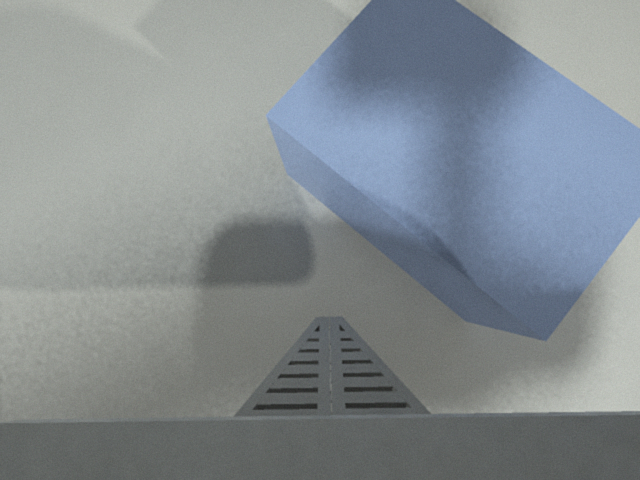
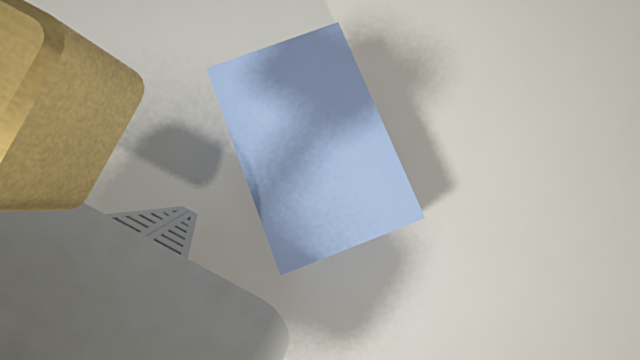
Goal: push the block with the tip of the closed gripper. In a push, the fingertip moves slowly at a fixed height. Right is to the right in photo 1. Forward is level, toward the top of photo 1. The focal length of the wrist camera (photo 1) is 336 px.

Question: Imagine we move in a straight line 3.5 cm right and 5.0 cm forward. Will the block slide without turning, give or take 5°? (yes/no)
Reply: yes

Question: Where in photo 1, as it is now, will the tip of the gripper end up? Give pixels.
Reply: (427, 182)

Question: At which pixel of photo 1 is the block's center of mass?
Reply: (439, 168)

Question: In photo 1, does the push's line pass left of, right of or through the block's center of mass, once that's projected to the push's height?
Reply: Through it

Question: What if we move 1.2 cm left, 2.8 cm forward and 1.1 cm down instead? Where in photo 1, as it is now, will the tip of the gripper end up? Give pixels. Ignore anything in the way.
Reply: (298, 247)

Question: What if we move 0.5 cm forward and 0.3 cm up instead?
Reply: (329, 311)
